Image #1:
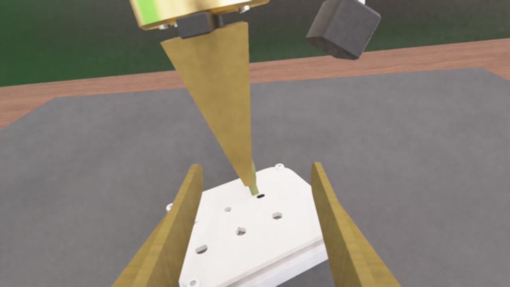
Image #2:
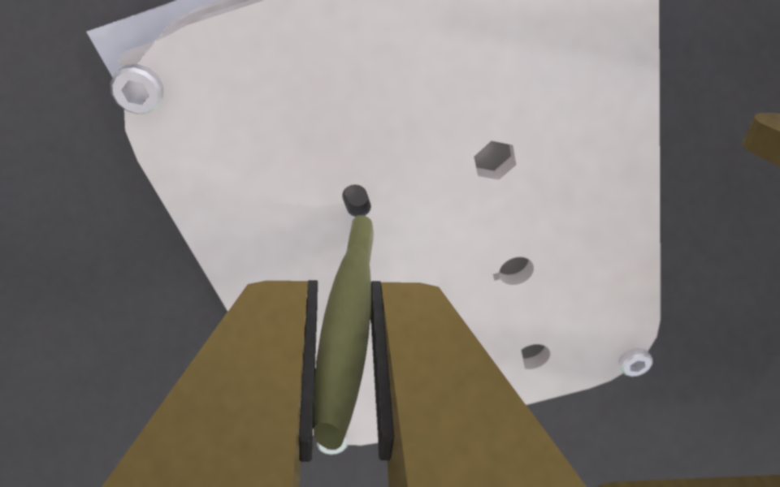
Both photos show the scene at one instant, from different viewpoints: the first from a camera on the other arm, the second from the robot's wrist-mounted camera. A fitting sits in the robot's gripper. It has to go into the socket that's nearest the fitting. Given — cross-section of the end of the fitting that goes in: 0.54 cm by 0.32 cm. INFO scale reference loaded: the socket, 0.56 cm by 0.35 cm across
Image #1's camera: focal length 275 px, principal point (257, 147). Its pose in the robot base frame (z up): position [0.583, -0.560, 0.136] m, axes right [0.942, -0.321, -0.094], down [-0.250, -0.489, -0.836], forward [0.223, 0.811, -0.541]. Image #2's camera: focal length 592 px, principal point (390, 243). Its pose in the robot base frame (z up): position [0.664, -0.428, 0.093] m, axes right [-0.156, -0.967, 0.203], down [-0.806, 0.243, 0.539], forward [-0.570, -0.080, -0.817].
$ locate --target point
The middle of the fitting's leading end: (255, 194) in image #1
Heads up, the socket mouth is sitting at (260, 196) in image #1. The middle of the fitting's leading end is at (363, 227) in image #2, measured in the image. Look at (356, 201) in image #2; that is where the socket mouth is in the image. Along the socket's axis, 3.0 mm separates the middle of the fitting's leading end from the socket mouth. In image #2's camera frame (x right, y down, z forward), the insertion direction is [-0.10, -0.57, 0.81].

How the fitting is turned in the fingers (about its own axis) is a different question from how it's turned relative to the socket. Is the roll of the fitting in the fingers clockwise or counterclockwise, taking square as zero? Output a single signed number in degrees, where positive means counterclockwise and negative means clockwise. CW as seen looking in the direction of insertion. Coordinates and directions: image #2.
10
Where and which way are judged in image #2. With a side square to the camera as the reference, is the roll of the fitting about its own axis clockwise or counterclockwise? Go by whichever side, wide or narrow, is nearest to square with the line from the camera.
Counterclockwise
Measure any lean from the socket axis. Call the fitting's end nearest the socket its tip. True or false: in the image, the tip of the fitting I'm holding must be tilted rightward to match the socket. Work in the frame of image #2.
False
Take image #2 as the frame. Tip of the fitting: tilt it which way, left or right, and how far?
11° to the left
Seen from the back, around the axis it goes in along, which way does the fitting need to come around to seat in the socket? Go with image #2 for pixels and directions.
Counterclockwise
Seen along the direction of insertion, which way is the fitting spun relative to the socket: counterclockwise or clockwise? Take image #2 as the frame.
It's spun clockwise.
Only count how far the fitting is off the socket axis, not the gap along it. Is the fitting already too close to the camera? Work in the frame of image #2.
No
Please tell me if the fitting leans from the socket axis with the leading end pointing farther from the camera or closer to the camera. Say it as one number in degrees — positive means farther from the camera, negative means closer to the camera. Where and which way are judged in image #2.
-8
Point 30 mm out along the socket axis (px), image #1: (253, 155)
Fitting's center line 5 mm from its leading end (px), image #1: (253, 187)
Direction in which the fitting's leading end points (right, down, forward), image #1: [0.31, 0.90, 0.30]
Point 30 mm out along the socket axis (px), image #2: (370, 335)
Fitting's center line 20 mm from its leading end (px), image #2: (346, 330)
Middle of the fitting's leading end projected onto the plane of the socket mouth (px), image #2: (362, 217)
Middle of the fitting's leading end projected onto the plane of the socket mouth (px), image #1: (256, 197)
